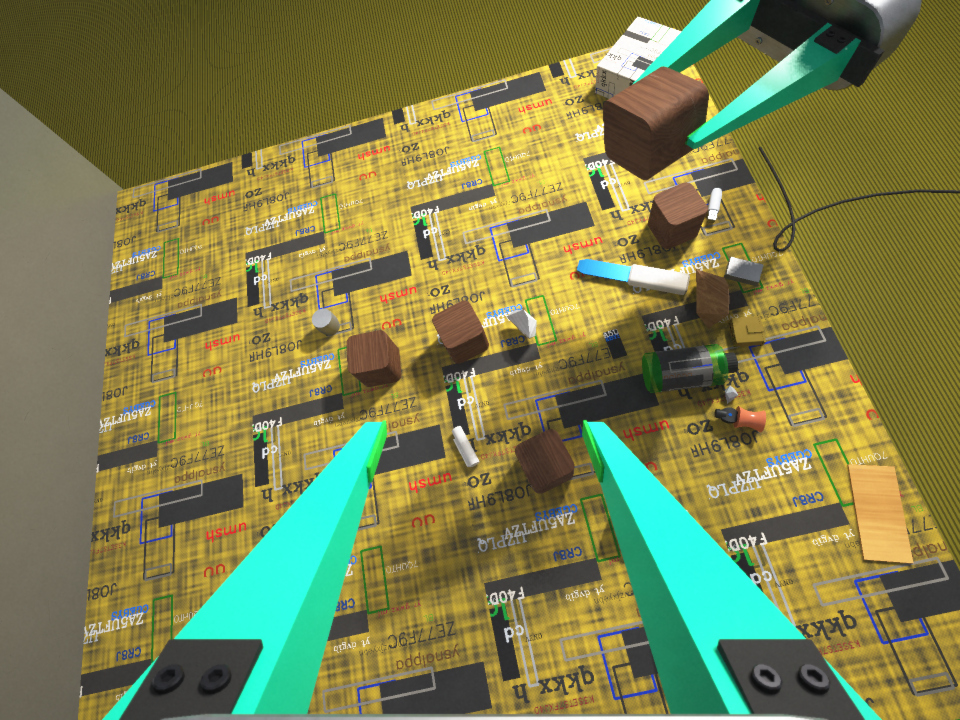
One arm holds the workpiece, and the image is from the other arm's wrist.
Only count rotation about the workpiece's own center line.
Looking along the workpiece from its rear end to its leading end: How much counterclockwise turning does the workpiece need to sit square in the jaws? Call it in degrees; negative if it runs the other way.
13

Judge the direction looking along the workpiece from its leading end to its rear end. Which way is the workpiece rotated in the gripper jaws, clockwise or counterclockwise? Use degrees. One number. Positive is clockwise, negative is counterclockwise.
-13

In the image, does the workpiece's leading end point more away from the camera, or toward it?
Toward
